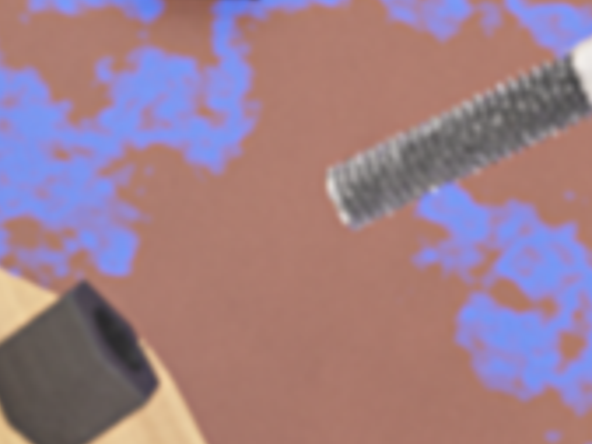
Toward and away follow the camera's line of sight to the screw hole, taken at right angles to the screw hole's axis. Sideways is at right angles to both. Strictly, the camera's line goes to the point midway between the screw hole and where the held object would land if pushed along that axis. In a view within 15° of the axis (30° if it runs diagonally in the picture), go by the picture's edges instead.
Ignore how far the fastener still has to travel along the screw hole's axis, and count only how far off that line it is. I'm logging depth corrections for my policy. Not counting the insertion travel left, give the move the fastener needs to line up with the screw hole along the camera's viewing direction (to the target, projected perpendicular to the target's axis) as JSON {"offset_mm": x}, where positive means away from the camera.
{"offset_mm": -17.8}
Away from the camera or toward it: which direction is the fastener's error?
Away from the camera.
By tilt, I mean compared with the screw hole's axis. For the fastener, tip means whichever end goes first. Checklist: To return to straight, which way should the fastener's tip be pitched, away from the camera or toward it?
The tip should be pitched 8° toward the camera.
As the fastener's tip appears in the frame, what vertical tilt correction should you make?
Tip tilted down
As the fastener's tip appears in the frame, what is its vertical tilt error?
Tip tilted up
